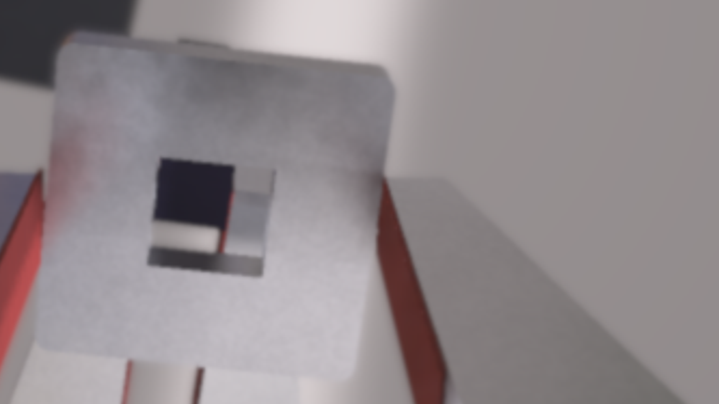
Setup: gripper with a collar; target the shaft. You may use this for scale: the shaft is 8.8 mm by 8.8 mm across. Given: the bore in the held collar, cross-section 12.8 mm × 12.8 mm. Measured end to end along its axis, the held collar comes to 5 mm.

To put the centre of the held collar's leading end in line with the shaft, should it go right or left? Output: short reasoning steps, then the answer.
Leading end at (212,199), shaft at (194,188)
Gap along the axis ≈ 3.9 mm
Pushed straight on, it lands at (211,191)
Its miss has a component of 17.7 px right
Scale that way ≈ 8.58 px/mm
Offset = 17.7 / 8.58 = 2.1 mm
Answer: left
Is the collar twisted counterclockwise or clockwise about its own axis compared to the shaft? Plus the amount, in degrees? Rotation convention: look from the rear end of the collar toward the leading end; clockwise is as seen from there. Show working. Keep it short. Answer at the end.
Across its leading end, its midline runs from (53,181) to (370,215)
Matched to the shaft, that would run from (53,176) to (369,221)
So it's rolled about 2° counterclockwise
Answer: counterclockwise, 2 degrees
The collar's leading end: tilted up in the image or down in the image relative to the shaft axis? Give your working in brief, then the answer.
Leading end at (212,199)
10 mm back along its center line: (209,239)
If it were straight, that would be at (212,221)
The difference has a component of 19.0 px down in the image
At about 9.58 px/mm, that's 19.0 / 9.58 = 2.0 mm
Its rear end leans asin(2.0 / 10) = 12° that way, so its leading end points up in the image
Answer: up
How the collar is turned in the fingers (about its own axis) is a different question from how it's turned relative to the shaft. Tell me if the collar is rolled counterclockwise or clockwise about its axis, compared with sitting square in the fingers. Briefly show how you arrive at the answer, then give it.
Across its leading end, its midline runs from (53,181) to (370,215)
Square in the fingers, that would run from (52,197) to (371,200)
So it's rolled about 6° clockwise
Answer: clockwise
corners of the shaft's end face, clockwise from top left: (162,145), (237,156), (226,231), (151,220)
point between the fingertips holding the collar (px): (210,210)
